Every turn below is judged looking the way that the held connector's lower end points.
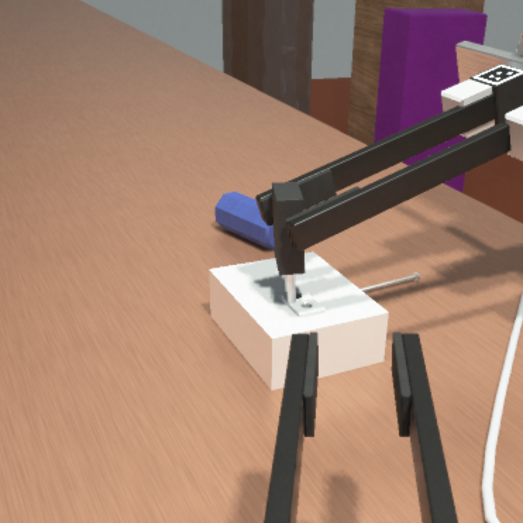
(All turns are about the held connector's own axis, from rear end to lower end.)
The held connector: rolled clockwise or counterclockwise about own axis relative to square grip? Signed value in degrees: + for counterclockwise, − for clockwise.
-20
